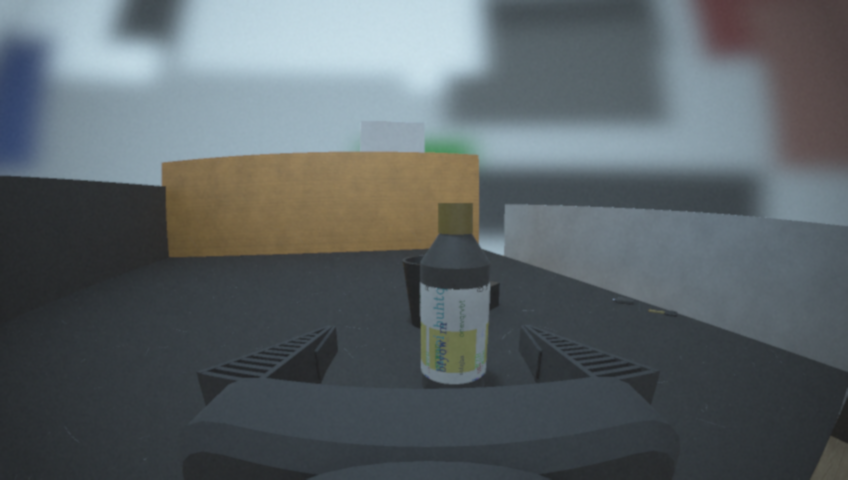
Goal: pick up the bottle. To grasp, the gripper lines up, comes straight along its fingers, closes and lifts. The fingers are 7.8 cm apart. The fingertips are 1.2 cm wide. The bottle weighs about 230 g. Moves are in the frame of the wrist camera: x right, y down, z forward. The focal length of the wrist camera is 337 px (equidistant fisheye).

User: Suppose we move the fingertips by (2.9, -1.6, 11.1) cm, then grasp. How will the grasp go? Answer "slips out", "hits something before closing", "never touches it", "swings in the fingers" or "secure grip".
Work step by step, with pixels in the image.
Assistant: Open fingertips: (412, 275) and (516, 274)
Their height above the table: 10.5 cm
Way in: clear.
The fingers overlap it by 0.3 cm from their tips.
They meet a corner or a slope.
That's too steep for friction to hold.
Answer: slips out

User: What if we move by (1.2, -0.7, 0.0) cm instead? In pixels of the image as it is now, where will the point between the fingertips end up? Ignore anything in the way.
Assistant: (456, 324)

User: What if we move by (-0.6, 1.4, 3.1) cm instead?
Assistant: (416, 349)

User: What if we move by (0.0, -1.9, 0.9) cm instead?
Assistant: (428, 293)
